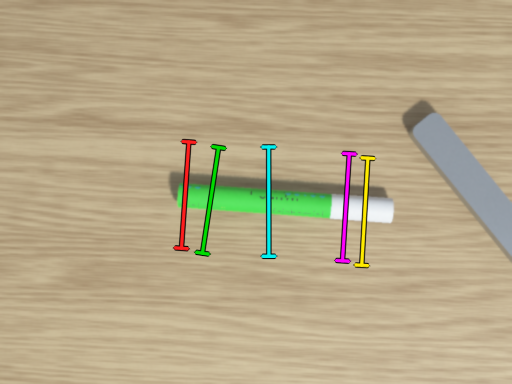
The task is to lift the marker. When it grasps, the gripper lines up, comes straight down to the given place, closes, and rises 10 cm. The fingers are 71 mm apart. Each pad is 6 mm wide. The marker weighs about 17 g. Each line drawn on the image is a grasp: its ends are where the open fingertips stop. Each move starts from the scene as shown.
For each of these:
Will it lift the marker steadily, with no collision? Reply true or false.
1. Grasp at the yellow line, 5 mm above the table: true
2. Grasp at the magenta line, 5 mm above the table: true
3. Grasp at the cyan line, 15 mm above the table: false
